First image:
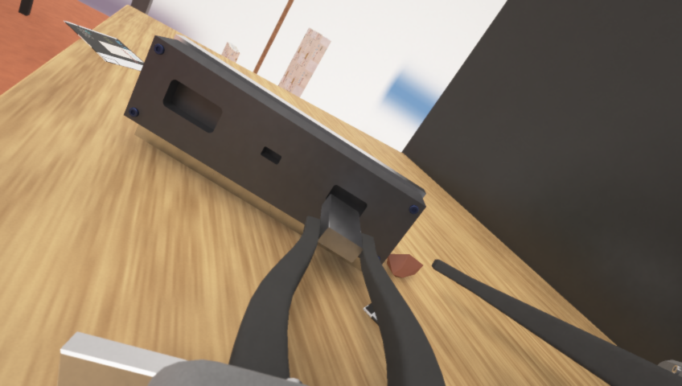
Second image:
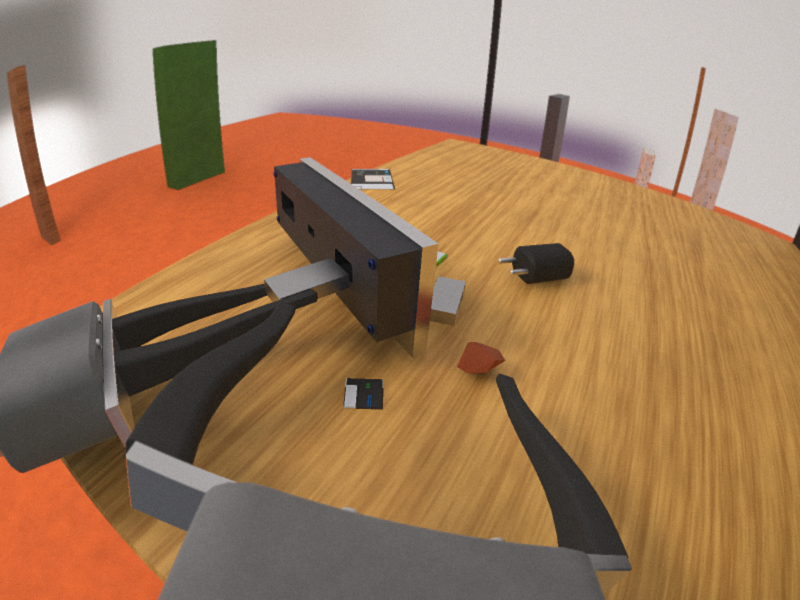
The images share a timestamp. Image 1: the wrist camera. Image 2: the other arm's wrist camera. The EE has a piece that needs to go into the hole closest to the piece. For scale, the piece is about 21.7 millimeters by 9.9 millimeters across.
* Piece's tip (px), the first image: [340, 209]
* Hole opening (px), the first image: [346, 202]
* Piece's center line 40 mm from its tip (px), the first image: [340, 241]
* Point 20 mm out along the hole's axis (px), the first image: [343, 213]
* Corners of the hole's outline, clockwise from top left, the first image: [335, 183], [368, 204], [357, 220], [324, 200]
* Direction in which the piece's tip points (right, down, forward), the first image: [0.00, -0.36, 0.93]
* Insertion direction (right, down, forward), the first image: [0.09, -0.30, 0.95]
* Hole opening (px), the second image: [343, 265]
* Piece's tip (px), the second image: [339, 272]
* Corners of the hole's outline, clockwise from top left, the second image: [334, 247], [352, 264], [352, 284], [335, 265]
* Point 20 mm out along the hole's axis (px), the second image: [311, 272]
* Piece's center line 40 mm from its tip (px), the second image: [278, 293]
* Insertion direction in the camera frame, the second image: [0.85, -0.25, 0.45]
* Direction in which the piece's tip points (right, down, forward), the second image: [0.79, -0.32, 0.52]
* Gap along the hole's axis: 0.23 cm
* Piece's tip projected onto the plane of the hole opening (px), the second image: [342, 271]
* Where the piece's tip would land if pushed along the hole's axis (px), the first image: [340, 207]

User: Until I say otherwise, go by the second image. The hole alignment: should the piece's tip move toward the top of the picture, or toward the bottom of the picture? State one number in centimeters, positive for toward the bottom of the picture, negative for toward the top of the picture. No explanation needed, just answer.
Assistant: -0.38

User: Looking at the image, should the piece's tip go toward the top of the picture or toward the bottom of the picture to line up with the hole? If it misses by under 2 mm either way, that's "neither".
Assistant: Up

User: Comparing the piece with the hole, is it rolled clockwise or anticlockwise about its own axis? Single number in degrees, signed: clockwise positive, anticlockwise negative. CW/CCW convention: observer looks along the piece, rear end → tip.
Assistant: 4

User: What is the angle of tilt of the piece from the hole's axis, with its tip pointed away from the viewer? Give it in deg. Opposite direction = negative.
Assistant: 5

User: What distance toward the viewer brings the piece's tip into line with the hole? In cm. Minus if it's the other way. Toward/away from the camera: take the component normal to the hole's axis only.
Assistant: 0.36

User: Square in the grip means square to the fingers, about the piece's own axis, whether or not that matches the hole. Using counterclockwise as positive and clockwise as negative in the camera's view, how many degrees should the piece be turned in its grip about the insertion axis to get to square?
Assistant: +16°

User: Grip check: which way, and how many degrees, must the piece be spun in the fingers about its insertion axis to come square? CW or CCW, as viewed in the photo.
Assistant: CCW 16°

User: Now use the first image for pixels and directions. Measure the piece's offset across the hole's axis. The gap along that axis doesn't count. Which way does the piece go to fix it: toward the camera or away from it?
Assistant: Toward the camera, 4.5 mm.

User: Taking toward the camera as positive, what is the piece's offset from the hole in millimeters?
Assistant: -4.5 mm
